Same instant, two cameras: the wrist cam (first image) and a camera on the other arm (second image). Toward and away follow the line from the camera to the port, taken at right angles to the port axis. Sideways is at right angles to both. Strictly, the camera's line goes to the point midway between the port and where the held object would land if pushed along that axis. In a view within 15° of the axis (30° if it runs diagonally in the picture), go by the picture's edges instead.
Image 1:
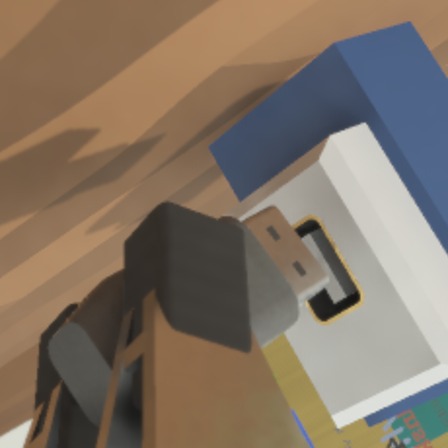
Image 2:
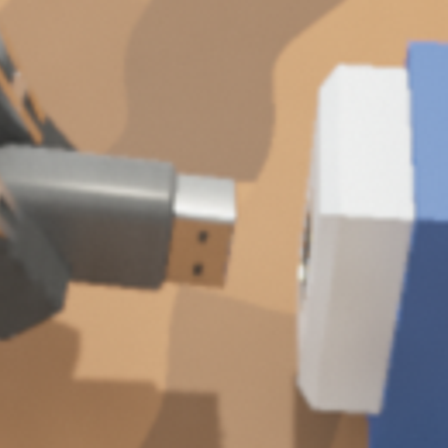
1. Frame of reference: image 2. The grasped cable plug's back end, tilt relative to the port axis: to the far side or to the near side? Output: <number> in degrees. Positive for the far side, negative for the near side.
-3.0
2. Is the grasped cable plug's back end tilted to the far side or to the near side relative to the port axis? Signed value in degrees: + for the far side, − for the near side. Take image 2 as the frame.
-3.0
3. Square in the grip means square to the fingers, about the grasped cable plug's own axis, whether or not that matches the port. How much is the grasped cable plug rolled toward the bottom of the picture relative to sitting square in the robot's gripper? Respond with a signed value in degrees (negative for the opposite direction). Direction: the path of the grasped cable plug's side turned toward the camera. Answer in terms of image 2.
+2.3
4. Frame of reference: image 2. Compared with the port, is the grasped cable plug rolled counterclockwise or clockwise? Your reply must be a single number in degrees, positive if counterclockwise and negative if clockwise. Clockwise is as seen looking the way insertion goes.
+5.0
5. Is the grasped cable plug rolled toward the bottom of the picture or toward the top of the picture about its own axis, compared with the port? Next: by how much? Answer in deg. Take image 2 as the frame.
5.0° up
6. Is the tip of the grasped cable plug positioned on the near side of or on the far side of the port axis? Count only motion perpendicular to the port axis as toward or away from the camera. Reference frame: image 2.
far side
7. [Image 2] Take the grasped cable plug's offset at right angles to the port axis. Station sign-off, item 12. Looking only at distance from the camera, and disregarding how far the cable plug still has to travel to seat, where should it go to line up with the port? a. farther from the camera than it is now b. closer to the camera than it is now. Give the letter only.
b
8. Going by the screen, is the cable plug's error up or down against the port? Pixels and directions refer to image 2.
The error is up on the screen.
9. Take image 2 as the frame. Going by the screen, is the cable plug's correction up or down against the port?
The correction is down on the screen.
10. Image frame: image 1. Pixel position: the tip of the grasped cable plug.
(285, 256)
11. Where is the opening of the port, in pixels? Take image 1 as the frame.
(317, 270)
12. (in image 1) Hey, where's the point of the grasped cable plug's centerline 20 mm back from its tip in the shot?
(164, 328)
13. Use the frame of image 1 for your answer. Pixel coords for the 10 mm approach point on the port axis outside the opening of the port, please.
(263, 297)
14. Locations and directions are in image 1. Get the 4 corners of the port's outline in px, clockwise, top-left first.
(273, 243), (314, 215), (364, 299), (320, 324)
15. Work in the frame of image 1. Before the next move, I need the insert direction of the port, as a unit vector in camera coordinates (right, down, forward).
[0.71, -0.20, 0.67]
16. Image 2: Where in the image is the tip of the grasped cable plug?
(230, 234)
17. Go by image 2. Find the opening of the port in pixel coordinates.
(306, 250)
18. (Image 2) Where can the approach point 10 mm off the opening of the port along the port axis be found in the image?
(213, 244)
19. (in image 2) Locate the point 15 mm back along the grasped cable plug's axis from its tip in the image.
(94, 220)
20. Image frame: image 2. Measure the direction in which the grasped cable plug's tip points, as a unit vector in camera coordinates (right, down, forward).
[0.99, 0.11, 0.01]
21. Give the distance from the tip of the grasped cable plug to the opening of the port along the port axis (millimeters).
8.2
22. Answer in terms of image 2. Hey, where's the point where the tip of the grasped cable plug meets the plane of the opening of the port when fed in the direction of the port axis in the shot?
(304, 239)
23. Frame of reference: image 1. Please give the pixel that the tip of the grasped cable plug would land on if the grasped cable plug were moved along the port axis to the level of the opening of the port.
(329, 235)
